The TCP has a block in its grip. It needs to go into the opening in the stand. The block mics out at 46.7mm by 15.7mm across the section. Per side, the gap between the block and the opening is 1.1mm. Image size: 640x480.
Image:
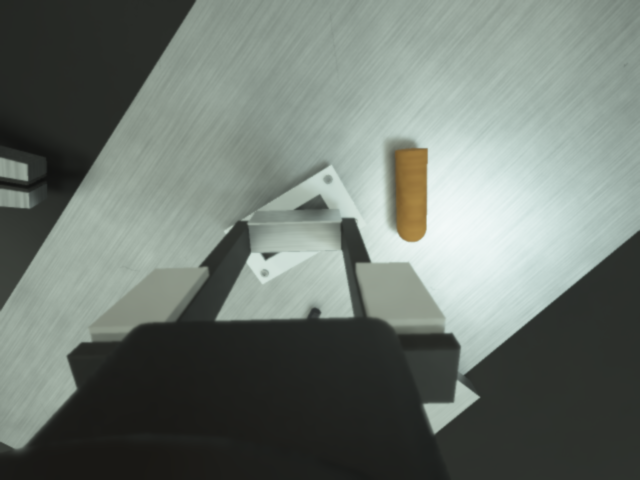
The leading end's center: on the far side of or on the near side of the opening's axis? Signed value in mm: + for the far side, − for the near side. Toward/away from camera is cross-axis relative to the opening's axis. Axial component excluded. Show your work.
Leading end at (298, 223), opening at (291, 228)
Gap along the axis ≈ 0.2 mm
Pushed straight in, it lands at (298, 222)
Its miss has a component of 7.2 px to the near side
Scale that way ≈ 1.67 px/mm
Offset = 7.2 / 1.67 = 4.3 mm
So: -4.3
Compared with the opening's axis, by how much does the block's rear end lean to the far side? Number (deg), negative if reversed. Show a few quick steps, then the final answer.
Leading end at (298, 223)
20 mm back along its center line: (296, 233)
If it were straight, that would be at (296, 233)
The difference has a component of 0.0 px to the far side
At about 1.85 px/mm, that's 0.0 / 1.85 = 0.0 mm
Its rear end leans asin(0.0 / 20) = 0° that way
So: 0
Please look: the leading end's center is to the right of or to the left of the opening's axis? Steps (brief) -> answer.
Leading end at (298, 223), opening at (291, 228)
Gap along the axis ≈ 0.2 mm
Pushed straight in, it lands at (298, 222)
Its miss has a component of 5.1 px right
Scale that way ≈ 1.75 px/mm
Offset = 5.1 / 1.75 = 2.9 mm
So: Right
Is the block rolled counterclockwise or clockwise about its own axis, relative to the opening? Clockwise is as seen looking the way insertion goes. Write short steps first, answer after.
Across its leading end, its midline runs from (258, 224) to (338, 221)
Matched to the opening, that would run from (265, 242) to (332, 202)
So it's rolled about 30° clockwise
So: Clockwise
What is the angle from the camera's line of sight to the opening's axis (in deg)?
17°
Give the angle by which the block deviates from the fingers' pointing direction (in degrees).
0°
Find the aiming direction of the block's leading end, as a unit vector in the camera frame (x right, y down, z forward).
[0.00, -0.32, 0.95]
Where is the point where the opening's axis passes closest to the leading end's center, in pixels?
(291, 228)
